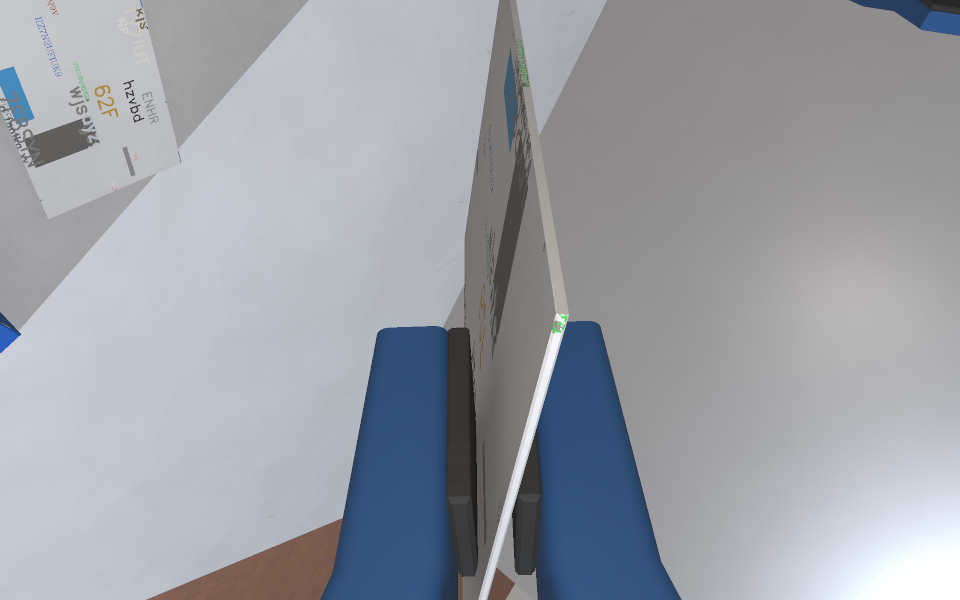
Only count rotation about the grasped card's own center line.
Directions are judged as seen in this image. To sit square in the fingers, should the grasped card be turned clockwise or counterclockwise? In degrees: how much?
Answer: 9.5° counterclockwise
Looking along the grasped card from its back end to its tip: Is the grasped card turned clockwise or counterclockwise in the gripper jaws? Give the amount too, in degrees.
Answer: 9.5° clockwise
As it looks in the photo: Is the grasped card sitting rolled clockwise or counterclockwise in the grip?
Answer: Clockwise
